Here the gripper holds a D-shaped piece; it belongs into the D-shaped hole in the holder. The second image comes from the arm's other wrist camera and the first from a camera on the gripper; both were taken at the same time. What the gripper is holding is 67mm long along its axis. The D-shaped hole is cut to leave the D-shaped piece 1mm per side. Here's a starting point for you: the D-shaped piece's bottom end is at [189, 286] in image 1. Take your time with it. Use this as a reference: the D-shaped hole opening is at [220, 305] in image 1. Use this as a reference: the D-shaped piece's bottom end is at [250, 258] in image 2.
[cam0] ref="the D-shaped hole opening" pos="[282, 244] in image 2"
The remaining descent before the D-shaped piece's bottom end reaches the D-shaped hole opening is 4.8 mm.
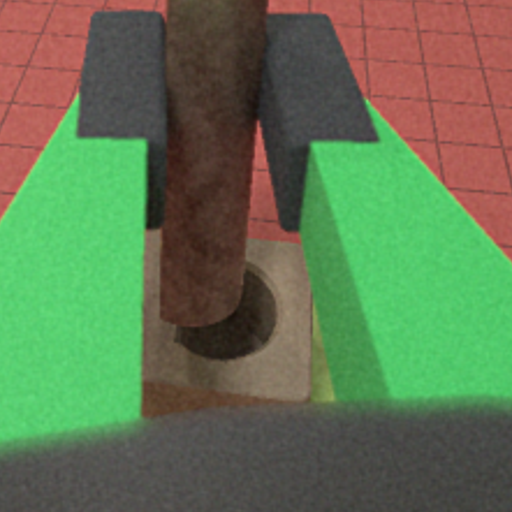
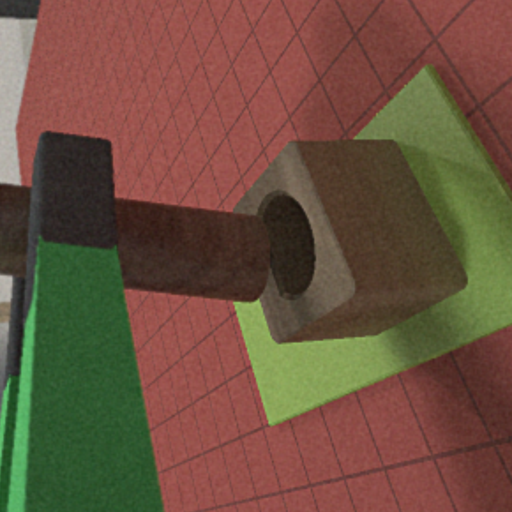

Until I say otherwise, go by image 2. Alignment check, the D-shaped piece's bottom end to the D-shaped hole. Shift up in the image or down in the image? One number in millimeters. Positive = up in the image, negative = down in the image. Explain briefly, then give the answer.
Tip at [250, 258], D-shaped hole at [282, 244]
Gap along the axis ≈ 4.8 mm
Pushed straight in, it lands at [271, 257]
Its miss has a component of 12.6 px down in the image
Scale that way ≈ 5.09 px/mm
Offset = 12.6 / 5.09 = 2.5 mm
So: 2.5

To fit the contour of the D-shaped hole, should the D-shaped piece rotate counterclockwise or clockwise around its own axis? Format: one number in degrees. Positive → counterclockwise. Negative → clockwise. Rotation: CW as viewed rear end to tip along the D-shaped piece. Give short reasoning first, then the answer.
Across its tip, its midline runs from [241, 222] to [259, 297]
Matched to the D-shaped hole, that would run from [244, 219] to [256, 300]
So it's rolled about 9° counterclockwise
So: -9

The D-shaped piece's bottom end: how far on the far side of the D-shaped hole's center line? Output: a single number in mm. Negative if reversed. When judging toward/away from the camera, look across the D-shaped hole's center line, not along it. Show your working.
Image 2: tip at [250, 258], D-shaped hole at [282, 244]
Image 1: tip at [189, 286], D-shaped hole at [220, 305]
Let g be the gap along the axis, d the offset away from image 2's camera, and s the offset downward in image 2
s ≈ 2.5 mm
In image 2 it looks 6.6 mm out along the axis: 0.85 g + 0.52 d - 0.01 s = 6.6
In image 1 it looks -5.3 mm across the axis (right is positive): -0.91 d - 0.41 s = -5.3
Solving: g = 4.9 mm, d = 4.7 mm
So: 4.7

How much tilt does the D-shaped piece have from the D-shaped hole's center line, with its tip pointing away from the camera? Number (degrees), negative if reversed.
-3
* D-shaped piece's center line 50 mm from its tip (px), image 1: [202, 18]
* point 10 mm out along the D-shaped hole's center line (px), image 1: [222, 268]
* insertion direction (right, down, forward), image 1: [0.02, 0.78, 0.63]
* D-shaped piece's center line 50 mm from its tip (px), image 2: [7, 228]
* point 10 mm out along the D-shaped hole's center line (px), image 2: [236, 246]
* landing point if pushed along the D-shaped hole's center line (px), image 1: [189, 303]
